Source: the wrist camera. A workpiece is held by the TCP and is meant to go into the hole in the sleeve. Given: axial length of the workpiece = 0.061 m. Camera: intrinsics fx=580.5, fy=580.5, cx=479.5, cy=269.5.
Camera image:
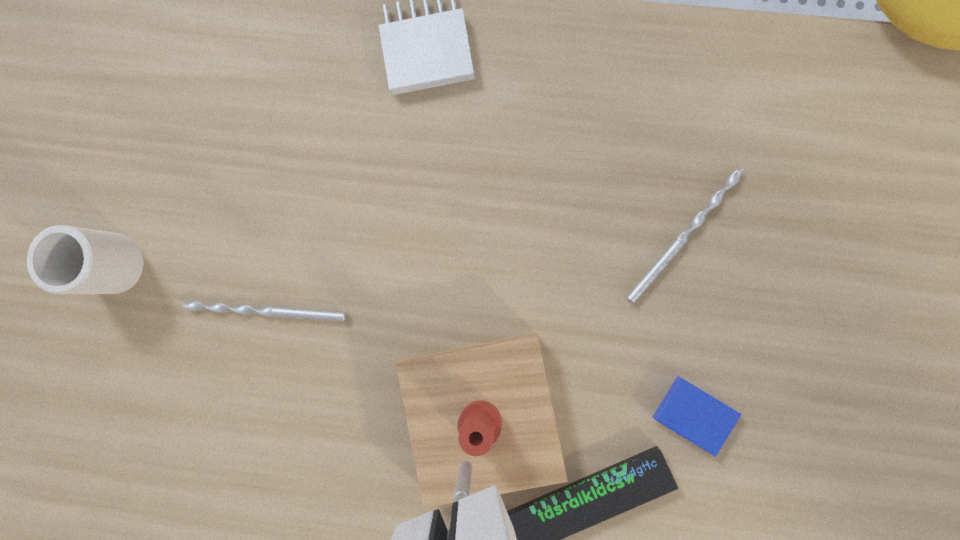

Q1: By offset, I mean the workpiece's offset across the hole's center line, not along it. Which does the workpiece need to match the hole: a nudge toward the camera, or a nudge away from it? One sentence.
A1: It needs a nudge toward the camera.
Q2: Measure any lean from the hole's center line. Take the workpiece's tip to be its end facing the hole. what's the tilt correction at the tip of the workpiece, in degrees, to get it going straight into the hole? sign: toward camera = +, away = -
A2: +2°
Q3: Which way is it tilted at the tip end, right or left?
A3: left
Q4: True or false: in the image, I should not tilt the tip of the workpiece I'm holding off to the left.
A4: True
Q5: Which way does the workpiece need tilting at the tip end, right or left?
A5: Right
